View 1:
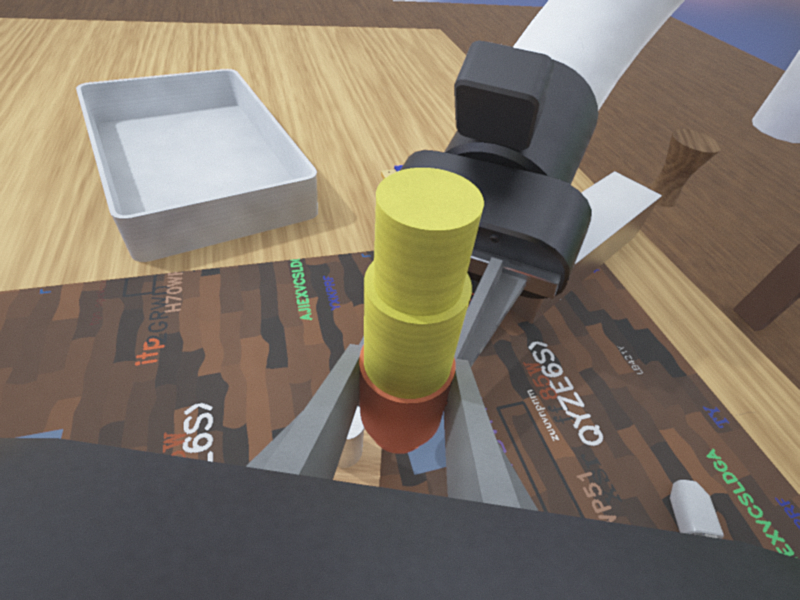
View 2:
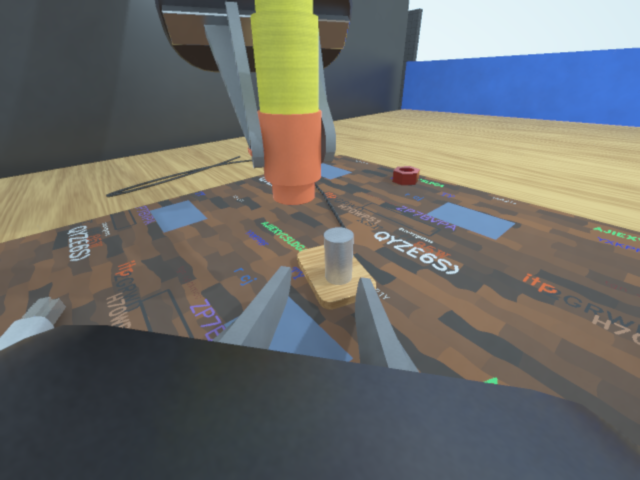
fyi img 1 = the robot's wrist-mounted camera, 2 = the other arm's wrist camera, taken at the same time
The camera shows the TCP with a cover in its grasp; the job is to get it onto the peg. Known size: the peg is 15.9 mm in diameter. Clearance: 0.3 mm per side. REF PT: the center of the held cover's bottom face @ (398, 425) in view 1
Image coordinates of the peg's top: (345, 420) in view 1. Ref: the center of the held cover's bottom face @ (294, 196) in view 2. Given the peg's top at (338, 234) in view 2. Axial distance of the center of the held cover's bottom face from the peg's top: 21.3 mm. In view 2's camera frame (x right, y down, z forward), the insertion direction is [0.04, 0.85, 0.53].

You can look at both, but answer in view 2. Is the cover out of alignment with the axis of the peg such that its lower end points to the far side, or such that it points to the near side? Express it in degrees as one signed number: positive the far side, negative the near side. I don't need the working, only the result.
-1

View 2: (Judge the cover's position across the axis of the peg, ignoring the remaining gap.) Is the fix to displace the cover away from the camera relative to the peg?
No

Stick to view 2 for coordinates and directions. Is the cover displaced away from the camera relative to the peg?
Yes

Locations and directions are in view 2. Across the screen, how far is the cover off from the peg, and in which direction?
22.3 mm to the left

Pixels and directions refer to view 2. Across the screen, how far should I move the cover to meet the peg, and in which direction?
22.3 mm to the right
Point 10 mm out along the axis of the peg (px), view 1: (345, 408)
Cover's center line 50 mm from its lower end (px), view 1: (410, 337)
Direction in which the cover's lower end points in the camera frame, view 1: [-0.06, 0.68, 0.73]
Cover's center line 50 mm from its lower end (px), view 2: (288, 82)
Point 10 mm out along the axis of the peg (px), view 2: (338, 218)
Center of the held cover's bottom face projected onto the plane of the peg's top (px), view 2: (297, 233)
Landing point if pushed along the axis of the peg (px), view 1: (393, 450)

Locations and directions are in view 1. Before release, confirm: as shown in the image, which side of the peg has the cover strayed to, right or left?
Right

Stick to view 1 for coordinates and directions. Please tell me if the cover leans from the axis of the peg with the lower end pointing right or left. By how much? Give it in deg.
Right, 2 deg

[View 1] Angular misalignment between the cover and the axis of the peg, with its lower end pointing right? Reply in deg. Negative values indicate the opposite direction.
2
